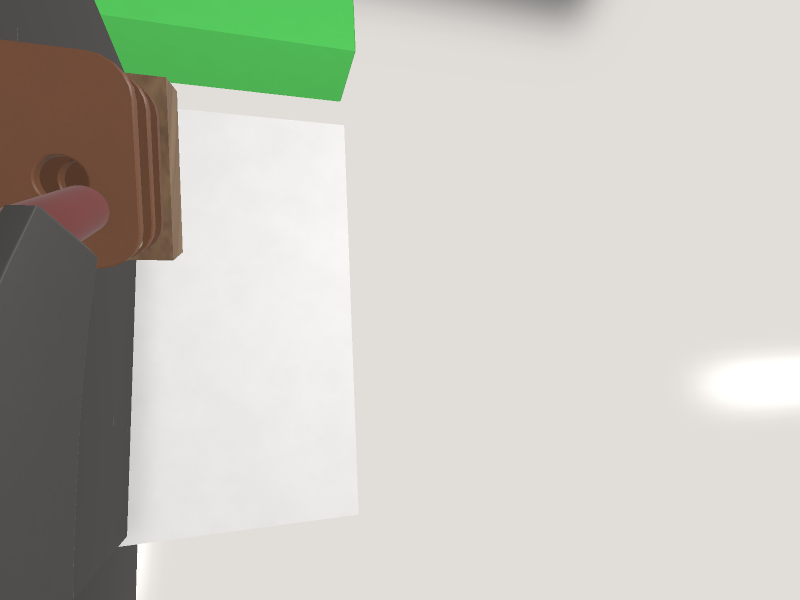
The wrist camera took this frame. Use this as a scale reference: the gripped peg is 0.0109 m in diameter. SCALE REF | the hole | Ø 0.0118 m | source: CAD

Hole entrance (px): (60, 179)
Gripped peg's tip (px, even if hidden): (84, 208)
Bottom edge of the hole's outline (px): (65, 204)
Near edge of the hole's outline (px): (87, 179)
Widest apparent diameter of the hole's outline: 57 px
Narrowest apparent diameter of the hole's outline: 47 px
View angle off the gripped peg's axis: 17°
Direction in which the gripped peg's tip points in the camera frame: [-0.29, -0.31, 0.90]
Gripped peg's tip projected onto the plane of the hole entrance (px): (98, 207)
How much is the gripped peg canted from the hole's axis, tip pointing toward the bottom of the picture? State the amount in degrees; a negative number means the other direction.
-6
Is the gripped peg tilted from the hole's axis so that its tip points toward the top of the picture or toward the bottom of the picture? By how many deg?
Up, 6°
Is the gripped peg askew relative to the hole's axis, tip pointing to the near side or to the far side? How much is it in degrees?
Far side, 1°
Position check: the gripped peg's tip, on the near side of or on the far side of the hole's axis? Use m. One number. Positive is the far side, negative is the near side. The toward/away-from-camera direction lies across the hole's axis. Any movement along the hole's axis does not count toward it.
-0.0073
